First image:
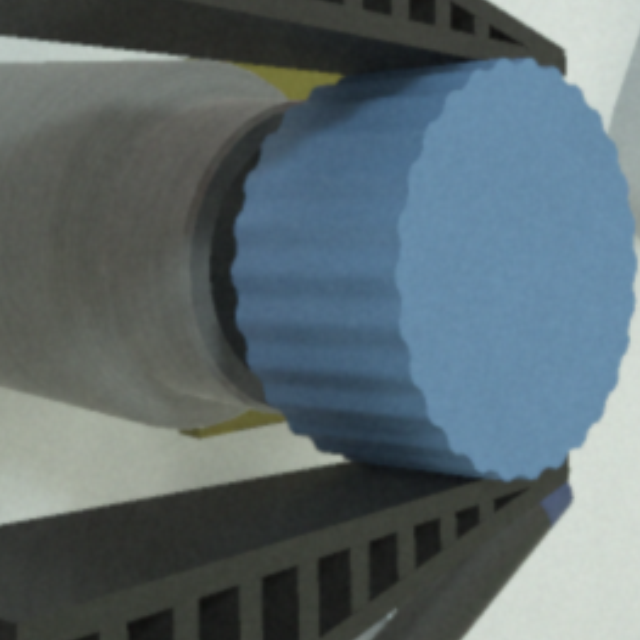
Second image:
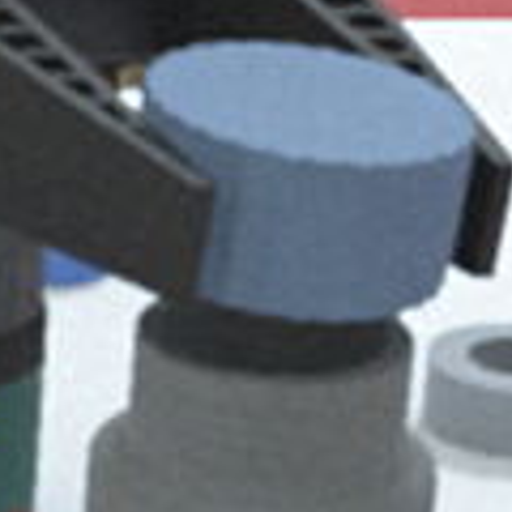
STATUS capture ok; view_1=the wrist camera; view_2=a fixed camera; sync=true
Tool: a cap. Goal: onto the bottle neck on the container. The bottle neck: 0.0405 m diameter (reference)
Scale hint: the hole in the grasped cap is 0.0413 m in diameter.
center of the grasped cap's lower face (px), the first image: x=375, y=267
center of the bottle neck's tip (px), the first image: x=311, y=259
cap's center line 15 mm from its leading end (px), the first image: x=473, y=268
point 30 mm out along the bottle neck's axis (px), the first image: x=494, y=281
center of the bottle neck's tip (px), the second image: x=274, y=329
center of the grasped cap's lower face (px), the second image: x=280, y=254
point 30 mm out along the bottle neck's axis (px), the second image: x=293, y=133
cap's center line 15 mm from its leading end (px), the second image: x=299, y=156
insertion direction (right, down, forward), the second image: [-0.01, 0.87, 0.49]
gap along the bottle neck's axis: 11.5 mm
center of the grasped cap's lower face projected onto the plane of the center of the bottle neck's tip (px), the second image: x=273, y=329
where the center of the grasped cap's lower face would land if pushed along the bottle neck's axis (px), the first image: x=310, y=259
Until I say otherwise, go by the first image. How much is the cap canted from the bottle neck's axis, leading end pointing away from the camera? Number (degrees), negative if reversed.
-2
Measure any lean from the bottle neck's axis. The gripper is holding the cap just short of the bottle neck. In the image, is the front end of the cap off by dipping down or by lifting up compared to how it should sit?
down
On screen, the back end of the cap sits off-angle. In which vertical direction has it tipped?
Up
